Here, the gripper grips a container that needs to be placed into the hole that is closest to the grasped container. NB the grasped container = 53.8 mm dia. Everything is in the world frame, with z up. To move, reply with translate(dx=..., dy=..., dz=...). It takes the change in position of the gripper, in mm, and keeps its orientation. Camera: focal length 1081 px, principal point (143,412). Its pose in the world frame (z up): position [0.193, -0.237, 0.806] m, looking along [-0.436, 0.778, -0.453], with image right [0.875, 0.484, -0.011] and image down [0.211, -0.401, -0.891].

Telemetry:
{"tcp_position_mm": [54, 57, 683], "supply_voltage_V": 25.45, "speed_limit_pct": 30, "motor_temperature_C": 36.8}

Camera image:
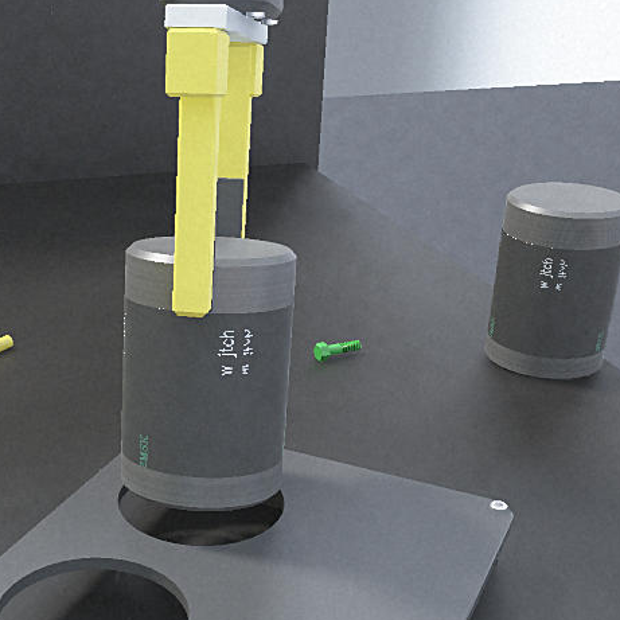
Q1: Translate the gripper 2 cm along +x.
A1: translate(dx=20, dy=0, dz=0)
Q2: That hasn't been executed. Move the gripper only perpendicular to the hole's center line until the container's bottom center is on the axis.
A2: translate(dx=0, dy=0, dz=0)
